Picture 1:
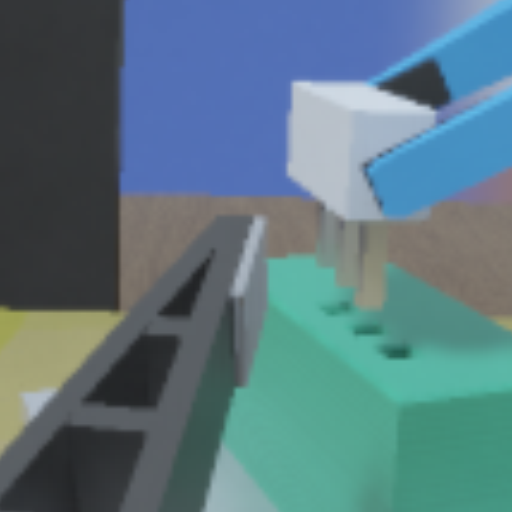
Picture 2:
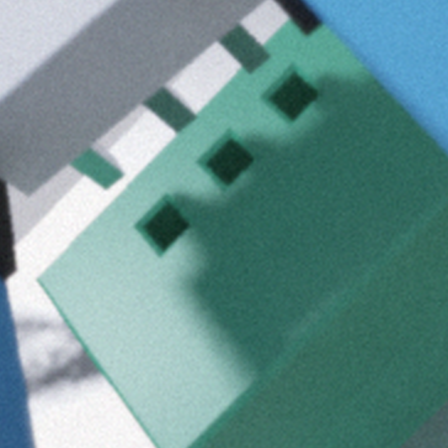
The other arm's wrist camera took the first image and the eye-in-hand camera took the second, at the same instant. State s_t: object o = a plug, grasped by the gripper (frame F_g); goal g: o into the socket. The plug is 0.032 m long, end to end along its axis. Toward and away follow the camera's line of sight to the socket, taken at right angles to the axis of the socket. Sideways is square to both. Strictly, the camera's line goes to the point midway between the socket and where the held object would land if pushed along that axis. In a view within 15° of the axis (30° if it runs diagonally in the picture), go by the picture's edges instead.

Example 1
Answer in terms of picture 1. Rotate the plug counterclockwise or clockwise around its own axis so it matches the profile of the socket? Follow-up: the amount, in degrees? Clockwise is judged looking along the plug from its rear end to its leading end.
counterclockwise, 8°
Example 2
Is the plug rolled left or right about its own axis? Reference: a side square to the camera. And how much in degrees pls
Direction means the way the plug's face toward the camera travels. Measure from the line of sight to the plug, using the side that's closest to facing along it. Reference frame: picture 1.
right, 17°
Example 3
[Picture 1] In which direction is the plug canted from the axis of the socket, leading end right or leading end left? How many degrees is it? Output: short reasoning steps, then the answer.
Leading end at (347, 284)
30 mm back along its center line: (357, 105)
If it were straight, that would be at (357, 105)
The difference has a component of 0.0 px right
At about 6.2 px/mm, that's 0.0 / 6.2 = 0.0 mm
Its rear end leans asin(0.0 / 30) = 0° that way
Answer: 0°
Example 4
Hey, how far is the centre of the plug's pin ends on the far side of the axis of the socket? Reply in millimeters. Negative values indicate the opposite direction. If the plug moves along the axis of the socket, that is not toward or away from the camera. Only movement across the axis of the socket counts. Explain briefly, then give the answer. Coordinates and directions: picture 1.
Picture 1: leading end at (347, 284), socket at (366, 328)
Picture 2: leading end at (181, 116), socket at (227, 159)
Let g be the gap along the axis, d the offset away from picture 1's camera, and s the offset to the right in picture 1
s ≈ -3.7 mm
In picture 1 it looks 7.1 mm out along the axis: 0.95 g + 0.31 d = 7.1
In picture 2 it looks -0.3 mm across the axis (down is positive): -0.87 d + 0.48 s = -0.3
Solving: g = 8.0 mm, d = -1.7 mm
Answer: -1.7
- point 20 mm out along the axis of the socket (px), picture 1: (373, 213)
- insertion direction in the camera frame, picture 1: [-0.06, 0.97, 0.23]
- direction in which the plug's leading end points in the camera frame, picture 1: [-0.06, 0.97, 0.23]
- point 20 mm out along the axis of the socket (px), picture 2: (153, 95)
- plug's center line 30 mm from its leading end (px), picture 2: (57, 7)
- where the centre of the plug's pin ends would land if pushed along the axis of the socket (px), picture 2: (209, 141)
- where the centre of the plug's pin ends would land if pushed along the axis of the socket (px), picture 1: (344, 330)
